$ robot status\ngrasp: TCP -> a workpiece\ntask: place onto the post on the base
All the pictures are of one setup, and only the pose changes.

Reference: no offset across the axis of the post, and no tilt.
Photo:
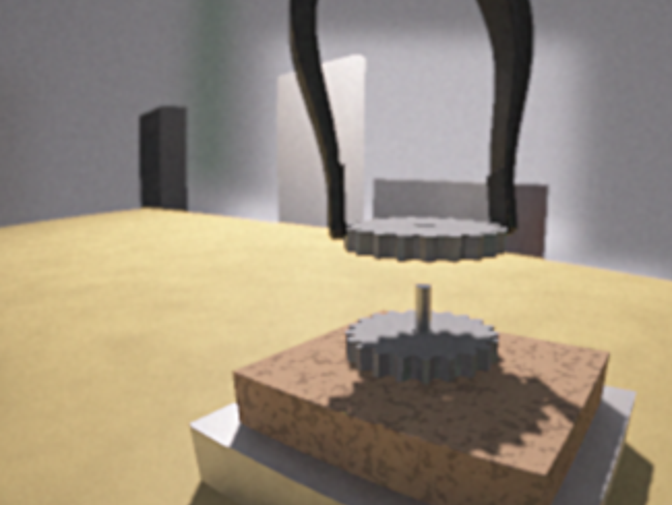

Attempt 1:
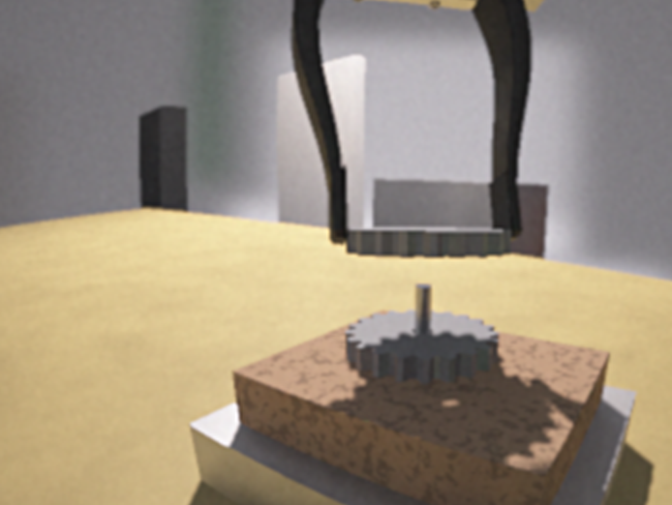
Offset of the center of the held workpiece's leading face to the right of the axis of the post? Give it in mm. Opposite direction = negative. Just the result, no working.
1.1
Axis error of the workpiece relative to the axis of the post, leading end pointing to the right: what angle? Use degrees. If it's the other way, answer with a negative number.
1

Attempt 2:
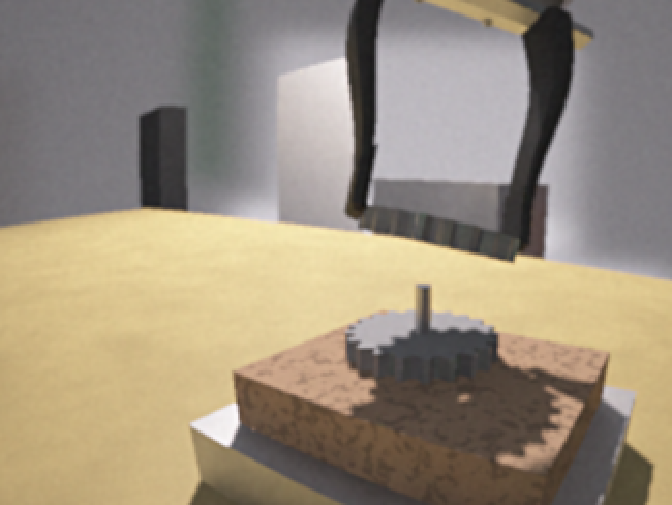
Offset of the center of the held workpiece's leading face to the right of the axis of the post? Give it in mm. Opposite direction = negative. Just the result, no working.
3.8
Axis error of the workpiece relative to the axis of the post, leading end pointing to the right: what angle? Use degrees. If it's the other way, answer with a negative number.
-11

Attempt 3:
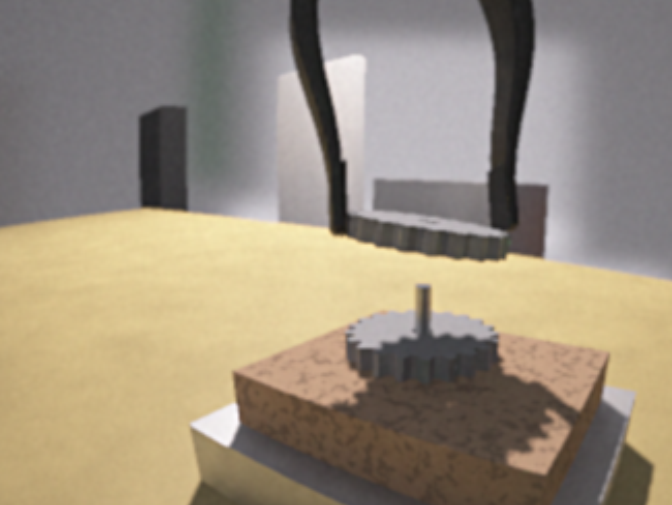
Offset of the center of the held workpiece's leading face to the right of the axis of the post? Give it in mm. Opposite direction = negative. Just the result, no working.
0.4
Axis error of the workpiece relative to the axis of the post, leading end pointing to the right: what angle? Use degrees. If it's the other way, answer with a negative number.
-7

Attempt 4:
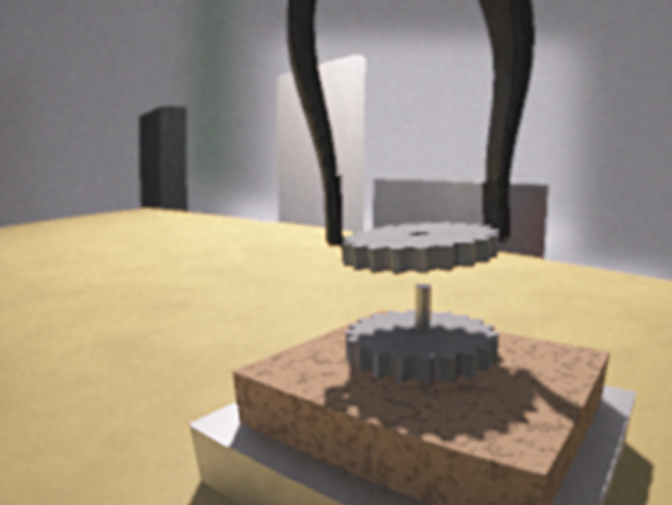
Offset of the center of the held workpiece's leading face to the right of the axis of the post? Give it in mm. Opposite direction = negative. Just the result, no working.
-1.4
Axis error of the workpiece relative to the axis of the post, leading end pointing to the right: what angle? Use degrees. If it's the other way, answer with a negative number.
4

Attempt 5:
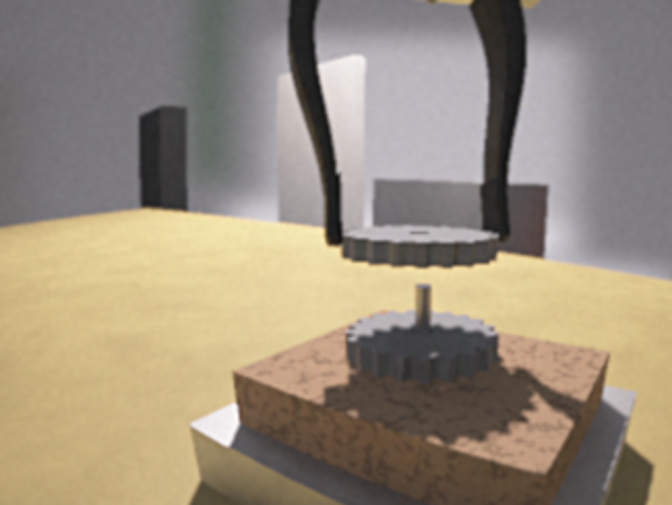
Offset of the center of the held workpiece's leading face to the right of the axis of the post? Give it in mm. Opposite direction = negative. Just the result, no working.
-1.9
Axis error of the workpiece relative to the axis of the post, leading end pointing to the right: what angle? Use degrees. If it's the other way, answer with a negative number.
0
